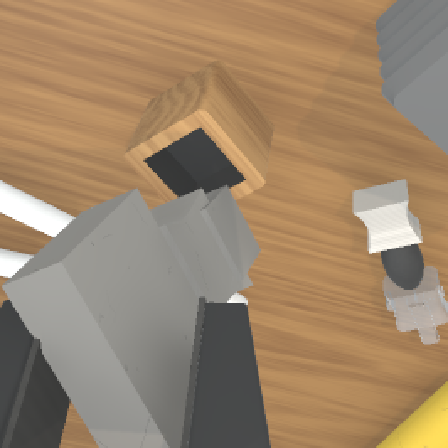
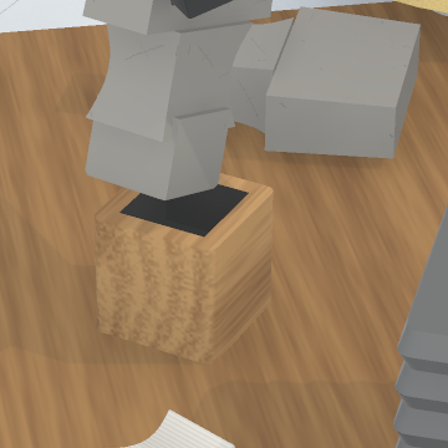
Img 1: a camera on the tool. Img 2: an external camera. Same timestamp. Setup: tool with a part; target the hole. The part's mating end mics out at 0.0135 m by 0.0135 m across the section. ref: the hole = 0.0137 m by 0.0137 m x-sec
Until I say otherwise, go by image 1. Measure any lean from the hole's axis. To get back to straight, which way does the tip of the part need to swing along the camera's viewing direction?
Toward the camera

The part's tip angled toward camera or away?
away

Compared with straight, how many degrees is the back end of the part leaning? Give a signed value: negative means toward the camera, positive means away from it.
-13°

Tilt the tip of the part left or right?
Left

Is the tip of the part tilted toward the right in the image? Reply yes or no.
yes

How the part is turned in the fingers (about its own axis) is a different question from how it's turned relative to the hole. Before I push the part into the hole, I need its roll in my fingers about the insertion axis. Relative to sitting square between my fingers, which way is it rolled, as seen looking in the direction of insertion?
Counterclockwise

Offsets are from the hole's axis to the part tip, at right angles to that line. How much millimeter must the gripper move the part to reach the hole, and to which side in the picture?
6.2 mm to the left

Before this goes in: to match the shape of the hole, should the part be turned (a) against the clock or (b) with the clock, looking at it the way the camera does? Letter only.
a

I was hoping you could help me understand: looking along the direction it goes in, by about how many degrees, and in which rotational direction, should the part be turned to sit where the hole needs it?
5° counterclockwise

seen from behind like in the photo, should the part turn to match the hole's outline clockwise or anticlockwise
anticlockwise

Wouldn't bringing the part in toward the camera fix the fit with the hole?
Yes

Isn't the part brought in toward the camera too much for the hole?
No
